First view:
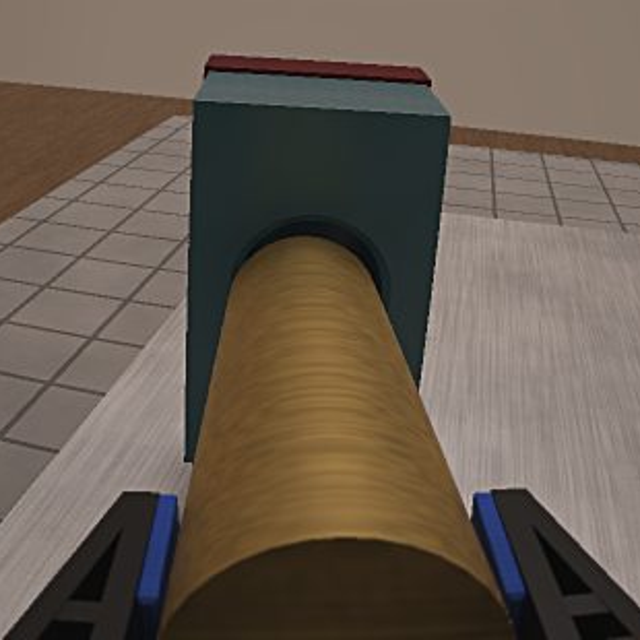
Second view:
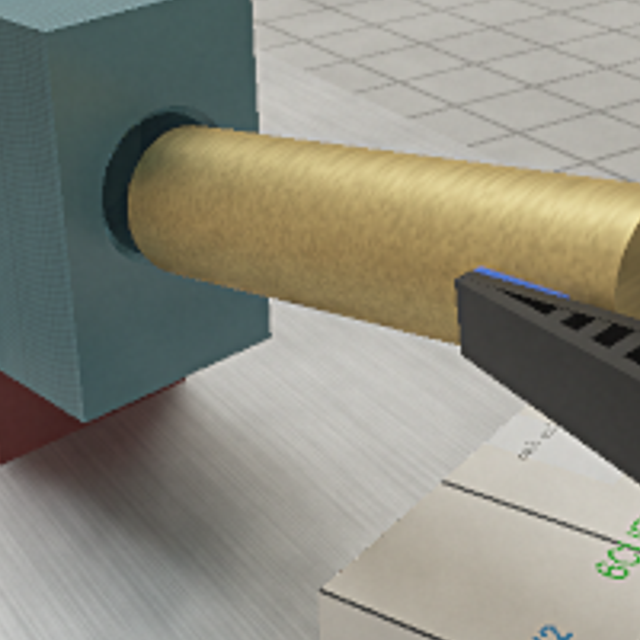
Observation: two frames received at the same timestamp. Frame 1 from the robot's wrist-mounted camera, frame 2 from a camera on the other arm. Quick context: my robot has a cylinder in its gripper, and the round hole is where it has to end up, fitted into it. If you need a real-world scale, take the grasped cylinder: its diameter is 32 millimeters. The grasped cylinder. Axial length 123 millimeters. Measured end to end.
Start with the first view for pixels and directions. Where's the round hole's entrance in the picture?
(310, 292)

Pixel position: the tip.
(303, 309)

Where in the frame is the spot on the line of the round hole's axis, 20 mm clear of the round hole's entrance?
(312, 330)

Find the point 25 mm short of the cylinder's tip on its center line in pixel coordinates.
(306, 346)

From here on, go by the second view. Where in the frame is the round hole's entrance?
(167, 185)

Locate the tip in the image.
(188, 199)

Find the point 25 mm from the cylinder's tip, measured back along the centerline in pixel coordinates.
(264, 214)

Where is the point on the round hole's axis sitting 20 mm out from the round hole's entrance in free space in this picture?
(225, 209)

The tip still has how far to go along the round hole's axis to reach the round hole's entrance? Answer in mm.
10 mm

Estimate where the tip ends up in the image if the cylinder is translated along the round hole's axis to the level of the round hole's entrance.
(161, 188)

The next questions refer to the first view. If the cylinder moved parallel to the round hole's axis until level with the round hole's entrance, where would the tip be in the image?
(302, 292)

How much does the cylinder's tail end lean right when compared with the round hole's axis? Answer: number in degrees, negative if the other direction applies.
1

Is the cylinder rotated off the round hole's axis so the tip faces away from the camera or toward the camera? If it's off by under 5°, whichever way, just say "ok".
Away

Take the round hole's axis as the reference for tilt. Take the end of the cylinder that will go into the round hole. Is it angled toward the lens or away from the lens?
Away from the lens

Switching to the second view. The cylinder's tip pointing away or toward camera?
away

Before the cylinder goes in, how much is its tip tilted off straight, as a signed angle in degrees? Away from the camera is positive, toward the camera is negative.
+5°

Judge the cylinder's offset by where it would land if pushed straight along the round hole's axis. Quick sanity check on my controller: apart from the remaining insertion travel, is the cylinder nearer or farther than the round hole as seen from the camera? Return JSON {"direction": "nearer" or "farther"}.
{"direction": "nearer"}

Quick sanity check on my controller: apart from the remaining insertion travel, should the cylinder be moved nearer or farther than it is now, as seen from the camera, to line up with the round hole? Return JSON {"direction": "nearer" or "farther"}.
{"direction": "farther"}
